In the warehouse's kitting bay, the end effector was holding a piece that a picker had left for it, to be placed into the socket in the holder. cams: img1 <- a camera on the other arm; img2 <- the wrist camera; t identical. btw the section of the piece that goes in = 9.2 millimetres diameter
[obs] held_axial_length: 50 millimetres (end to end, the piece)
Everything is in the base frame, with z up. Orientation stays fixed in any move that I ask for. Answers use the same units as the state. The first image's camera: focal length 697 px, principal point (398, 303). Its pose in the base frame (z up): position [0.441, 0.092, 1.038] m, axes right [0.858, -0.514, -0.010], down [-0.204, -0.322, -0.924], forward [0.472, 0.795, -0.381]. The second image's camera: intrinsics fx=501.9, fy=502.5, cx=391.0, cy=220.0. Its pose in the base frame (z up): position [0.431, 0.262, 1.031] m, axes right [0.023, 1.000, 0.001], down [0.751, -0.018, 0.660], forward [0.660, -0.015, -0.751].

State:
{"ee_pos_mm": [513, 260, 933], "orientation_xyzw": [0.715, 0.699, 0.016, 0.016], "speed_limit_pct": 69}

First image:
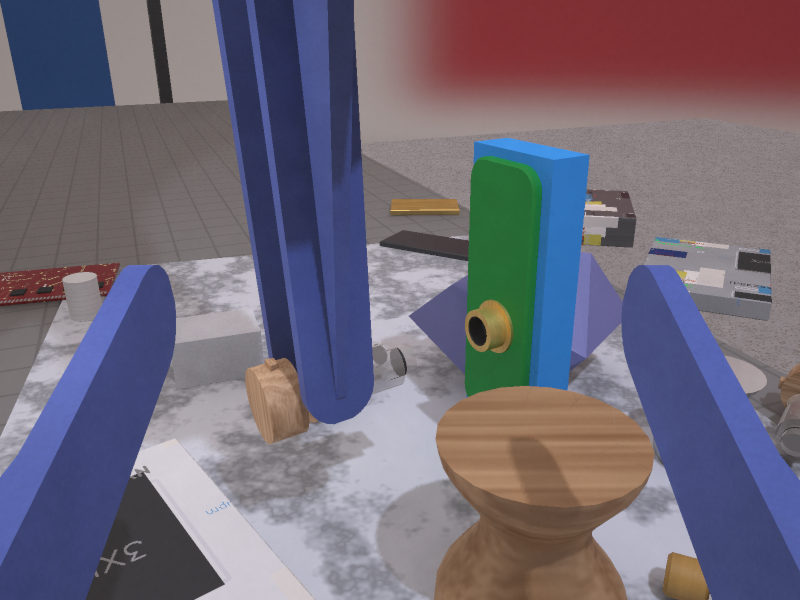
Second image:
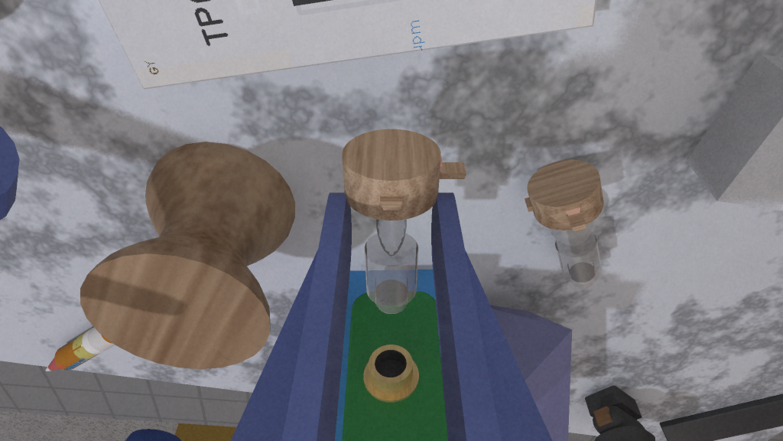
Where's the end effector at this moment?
[513, 260, 933]

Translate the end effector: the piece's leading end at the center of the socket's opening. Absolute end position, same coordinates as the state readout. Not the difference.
[539, 259, 936]

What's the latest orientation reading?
[0.715, 0.699, 0.016, 0.016]
